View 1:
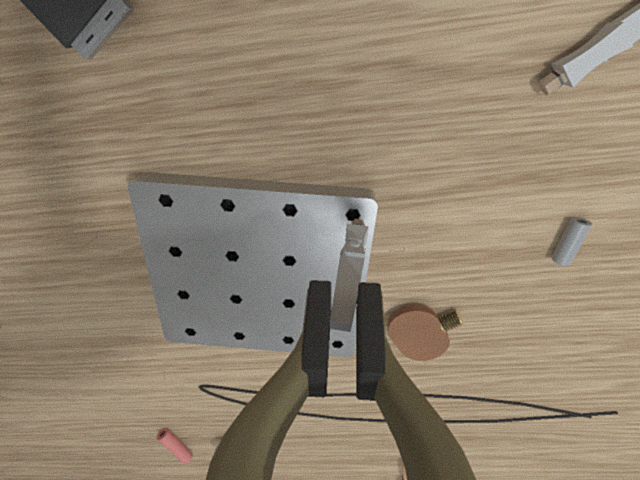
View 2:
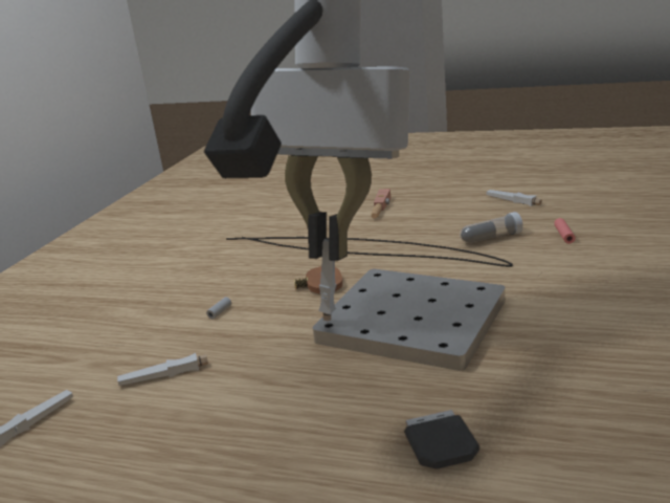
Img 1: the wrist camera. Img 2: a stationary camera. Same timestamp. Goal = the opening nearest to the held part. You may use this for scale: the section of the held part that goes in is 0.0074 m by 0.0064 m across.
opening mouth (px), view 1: (352,215)
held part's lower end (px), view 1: (358,224)
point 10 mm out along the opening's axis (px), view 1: (353,225)
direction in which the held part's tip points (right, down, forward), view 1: [0.18, -0.55, 0.82]
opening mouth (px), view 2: (328,325)
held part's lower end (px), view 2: (327,318)
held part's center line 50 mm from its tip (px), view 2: (328,258)
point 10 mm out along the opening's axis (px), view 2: (327,313)
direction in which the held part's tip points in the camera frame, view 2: [-0.02, 0.91, 0.41]
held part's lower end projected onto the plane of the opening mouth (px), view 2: (327,322)
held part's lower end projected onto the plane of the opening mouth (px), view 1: (358,221)
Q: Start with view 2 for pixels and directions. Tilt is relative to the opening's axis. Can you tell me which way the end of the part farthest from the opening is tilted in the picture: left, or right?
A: Right
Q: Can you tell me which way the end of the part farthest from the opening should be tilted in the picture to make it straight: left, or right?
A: Left
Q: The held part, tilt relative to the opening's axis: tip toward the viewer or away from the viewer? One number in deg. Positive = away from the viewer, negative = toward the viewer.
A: 1
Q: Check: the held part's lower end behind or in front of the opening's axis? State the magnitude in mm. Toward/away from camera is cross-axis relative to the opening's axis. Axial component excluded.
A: behind, 4.2 mm
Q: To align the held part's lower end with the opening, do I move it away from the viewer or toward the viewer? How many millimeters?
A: toward, 4.2 mm
